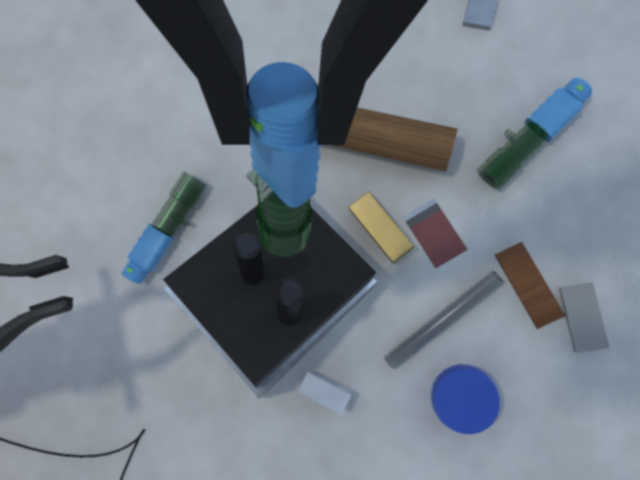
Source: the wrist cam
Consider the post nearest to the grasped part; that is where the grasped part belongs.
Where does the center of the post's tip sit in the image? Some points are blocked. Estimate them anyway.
(290, 291)

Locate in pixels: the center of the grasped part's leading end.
(284, 233)

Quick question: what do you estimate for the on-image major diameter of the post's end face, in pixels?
21 px

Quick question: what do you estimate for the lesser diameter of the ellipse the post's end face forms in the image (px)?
20 px

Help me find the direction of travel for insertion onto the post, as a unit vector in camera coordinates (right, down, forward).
[-0.07, 0.36, 0.93]

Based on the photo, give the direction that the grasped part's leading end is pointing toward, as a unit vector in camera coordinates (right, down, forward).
[-0.06, 0.36, 0.93]

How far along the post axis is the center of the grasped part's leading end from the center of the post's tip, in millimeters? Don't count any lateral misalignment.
61.0 mm

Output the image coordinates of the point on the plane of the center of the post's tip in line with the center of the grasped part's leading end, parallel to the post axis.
(284, 275)

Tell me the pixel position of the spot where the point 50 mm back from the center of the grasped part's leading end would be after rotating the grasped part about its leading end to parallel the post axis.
(284, 176)

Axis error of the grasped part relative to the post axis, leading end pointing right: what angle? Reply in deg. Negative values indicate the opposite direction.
0

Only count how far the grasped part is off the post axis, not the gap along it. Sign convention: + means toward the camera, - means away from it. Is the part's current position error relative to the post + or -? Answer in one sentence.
The error is -.

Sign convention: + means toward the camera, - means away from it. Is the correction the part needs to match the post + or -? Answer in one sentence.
The correction is +.
